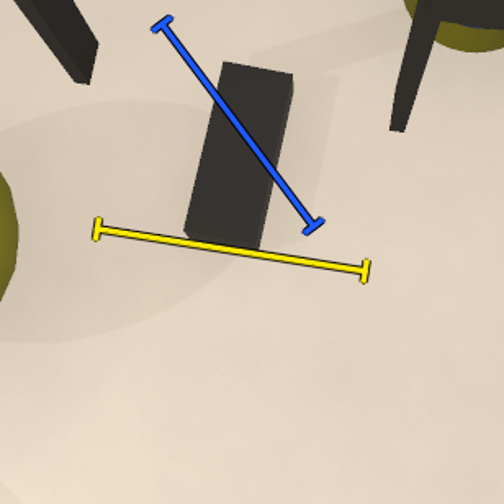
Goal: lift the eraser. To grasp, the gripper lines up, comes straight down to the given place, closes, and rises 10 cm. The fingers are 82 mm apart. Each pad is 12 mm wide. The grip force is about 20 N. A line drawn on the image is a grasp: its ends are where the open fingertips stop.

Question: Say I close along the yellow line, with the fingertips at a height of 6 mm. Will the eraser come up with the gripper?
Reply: Yes
